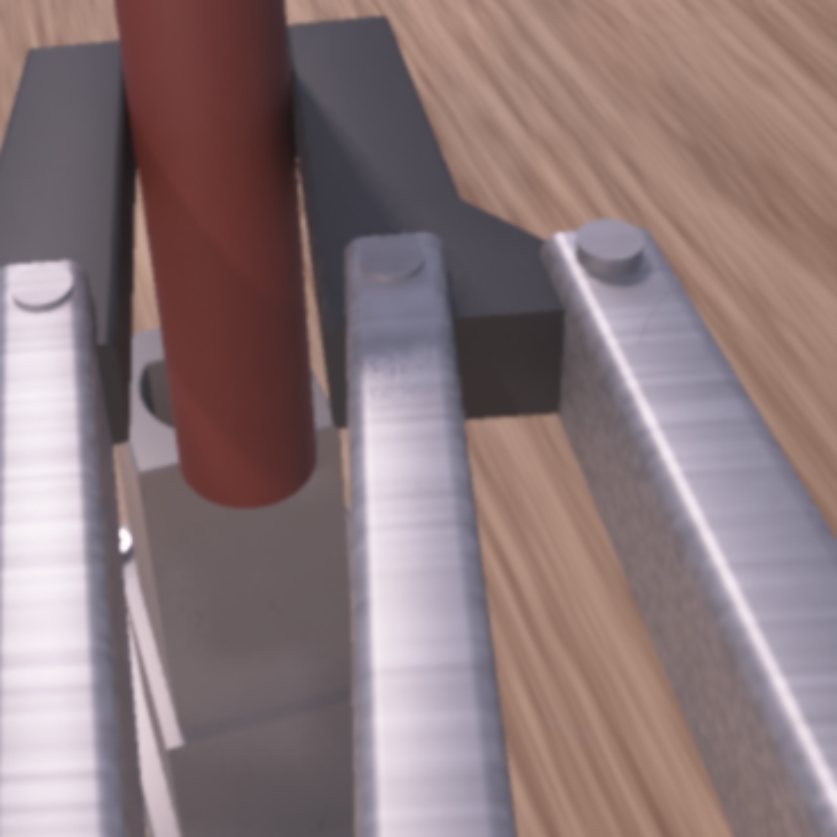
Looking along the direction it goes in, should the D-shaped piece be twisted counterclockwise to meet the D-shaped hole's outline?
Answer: Yes.

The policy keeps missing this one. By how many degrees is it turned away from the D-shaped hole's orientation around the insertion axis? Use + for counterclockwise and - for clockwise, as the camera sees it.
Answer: -13°

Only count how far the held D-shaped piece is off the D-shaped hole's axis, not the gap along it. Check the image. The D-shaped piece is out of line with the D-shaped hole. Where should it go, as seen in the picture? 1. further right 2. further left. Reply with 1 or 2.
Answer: 2

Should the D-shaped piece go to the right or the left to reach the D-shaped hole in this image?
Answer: The left

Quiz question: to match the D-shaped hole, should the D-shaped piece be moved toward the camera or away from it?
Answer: Away from it

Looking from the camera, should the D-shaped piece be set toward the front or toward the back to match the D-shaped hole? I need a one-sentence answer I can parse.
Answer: It should be set toward the back.

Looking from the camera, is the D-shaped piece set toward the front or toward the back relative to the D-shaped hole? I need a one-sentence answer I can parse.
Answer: It is set toward the front.
